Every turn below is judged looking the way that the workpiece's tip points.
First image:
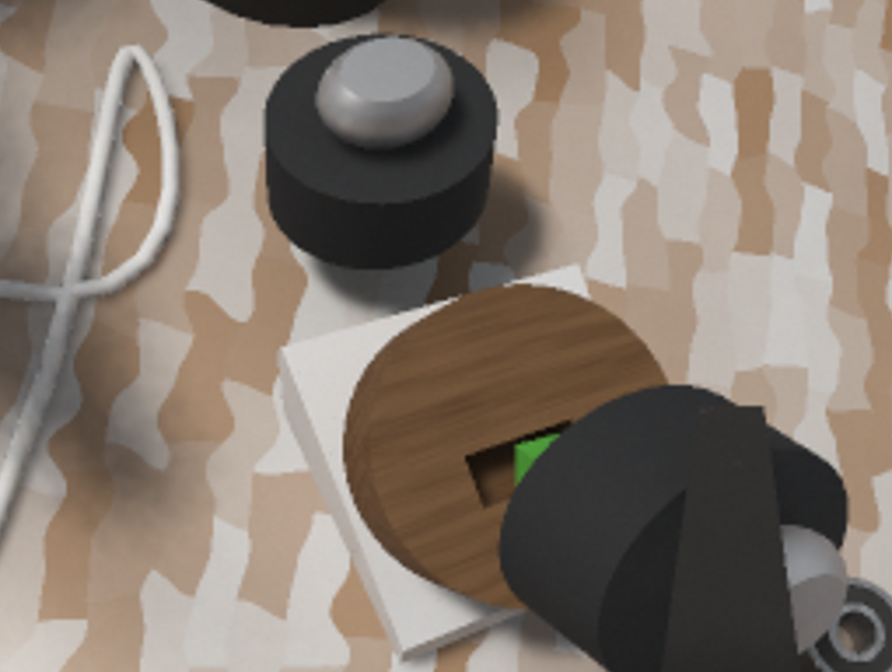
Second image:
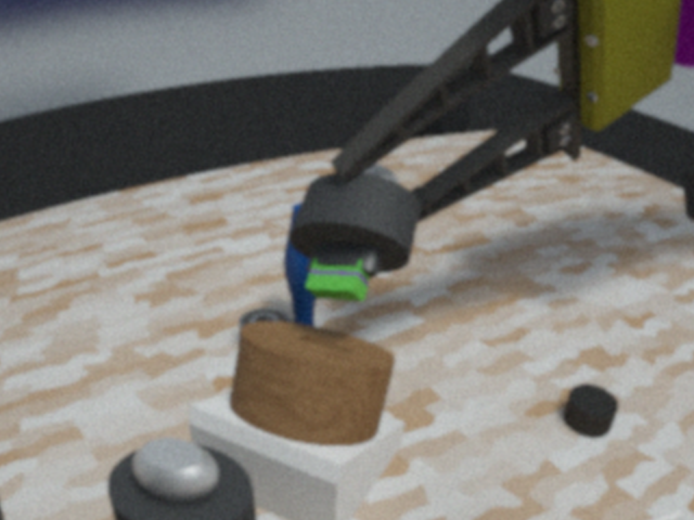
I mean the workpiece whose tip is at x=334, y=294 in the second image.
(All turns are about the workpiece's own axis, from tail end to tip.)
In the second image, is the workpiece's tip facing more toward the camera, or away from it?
toward

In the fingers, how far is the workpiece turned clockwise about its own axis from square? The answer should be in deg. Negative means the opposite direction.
8.1

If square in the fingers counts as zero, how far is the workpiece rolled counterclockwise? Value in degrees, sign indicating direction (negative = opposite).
-8.1
